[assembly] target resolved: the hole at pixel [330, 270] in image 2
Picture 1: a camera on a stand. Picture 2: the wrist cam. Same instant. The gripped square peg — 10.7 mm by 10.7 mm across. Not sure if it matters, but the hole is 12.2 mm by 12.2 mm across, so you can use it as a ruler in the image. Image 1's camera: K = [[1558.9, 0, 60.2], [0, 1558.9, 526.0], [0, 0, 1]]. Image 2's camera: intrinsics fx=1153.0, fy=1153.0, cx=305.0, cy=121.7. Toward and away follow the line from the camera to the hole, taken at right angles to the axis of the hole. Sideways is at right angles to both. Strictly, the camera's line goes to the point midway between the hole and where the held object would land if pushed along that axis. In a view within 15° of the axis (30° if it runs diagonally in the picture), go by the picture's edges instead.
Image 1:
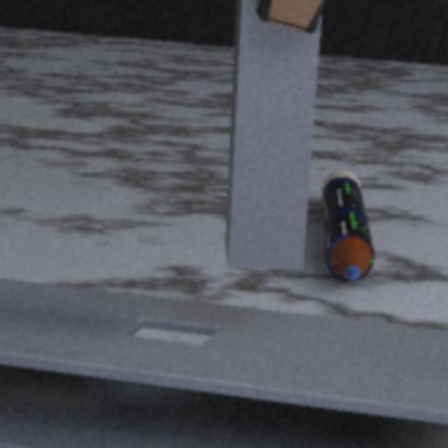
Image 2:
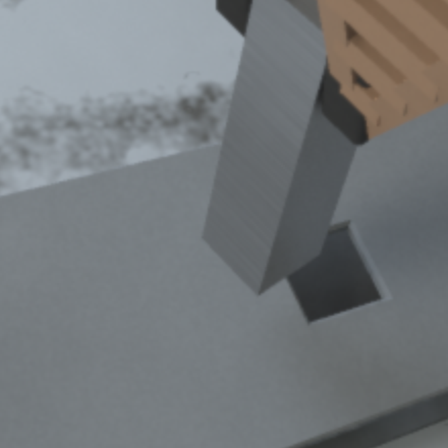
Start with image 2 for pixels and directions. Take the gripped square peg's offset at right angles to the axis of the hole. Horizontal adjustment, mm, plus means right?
9.8 mm
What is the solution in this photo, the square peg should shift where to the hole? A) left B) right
B
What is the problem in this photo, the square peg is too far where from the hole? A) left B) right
A
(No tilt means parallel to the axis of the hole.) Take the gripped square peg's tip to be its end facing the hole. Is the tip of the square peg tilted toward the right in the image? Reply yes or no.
yes
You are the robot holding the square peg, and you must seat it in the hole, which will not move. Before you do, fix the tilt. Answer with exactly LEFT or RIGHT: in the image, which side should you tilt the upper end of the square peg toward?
RIGHT
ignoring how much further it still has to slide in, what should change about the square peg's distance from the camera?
make it farther
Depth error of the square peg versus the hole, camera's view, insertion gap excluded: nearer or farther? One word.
nearer
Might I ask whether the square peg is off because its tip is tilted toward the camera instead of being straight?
Yes
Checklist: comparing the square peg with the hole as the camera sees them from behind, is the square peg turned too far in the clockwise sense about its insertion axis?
No
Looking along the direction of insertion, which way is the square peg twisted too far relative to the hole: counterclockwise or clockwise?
counterclockwise
